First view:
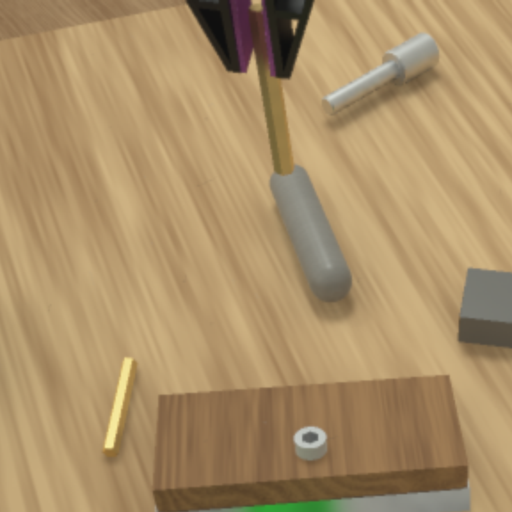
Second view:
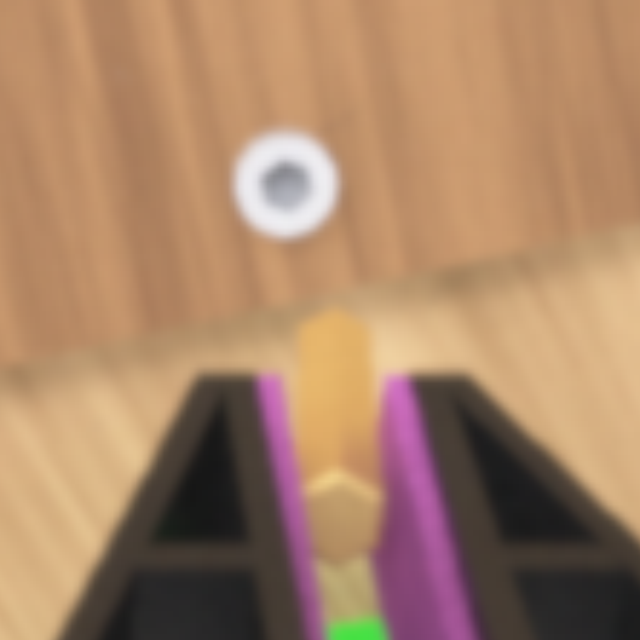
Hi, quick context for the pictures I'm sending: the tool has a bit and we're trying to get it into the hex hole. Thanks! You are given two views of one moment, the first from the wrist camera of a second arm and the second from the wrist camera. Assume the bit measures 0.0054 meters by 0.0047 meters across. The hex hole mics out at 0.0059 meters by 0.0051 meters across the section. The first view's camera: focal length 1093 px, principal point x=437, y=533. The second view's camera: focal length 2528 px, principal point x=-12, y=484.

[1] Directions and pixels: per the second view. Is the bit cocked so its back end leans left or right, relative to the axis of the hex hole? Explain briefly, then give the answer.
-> Tip at x=334, y=345
30 mm back along its center line: x=336, y=464
If it were straight, that would be at x=369, y=468
The difference has a component of 33.5 px left
At about 17.67 px/mm, that's 33.5 / 17.67 = 1.9 mm
Its back end leans asin(1.9 / 30) = 4° that way, so its tip points right
So: Left

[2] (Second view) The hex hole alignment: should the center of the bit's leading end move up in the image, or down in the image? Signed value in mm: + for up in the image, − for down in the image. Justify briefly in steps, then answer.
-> Tip at x=334, y=345, hex hole at x=286, y=186
Gap along the axis ≈ 88.3 mm
Pushed straight in, it lands at x=276, y=141
Its miss has a component of 44.9 px up in the image
Scale that way ≈ 9.76 px/mm
Offset = 44.9 / 9.76 = 4.6 mm
So: -4.6

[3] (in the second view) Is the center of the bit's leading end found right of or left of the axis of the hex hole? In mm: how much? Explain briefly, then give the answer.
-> Tip at x=334, y=345, hex hole at x=286, y=186
Gap along the axis ≈ 88.3 mm
Pushed straight in, it lands at x=276, y=141
Its miss has a component of 11.8 px left
Scale that way ≈ 9.86 px/mm
Offset = 11.8 / 9.86 = 1.2 mm
So: Left, 1.2 mm
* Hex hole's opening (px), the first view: x=310, y=437
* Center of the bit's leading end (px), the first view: x=284, y=171
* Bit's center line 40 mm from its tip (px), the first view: x=259, y=11
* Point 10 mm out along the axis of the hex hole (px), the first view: x=307, y=413
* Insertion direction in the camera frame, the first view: [-0.01, 0.68, 0.73]
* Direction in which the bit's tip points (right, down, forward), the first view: [0.05, 0.69, 0.72]
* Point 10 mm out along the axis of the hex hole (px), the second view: x=291, y=204
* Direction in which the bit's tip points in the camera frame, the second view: [0.13, -0.28, 0.95]
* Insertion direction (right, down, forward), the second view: [0.06, -0.29, 0.96]
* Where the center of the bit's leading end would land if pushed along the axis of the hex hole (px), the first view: x=309, y=427

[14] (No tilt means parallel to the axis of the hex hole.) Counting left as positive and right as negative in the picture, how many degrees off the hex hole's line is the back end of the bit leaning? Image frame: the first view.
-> 3°

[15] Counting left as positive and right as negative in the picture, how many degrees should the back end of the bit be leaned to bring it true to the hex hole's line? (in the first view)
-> -3°
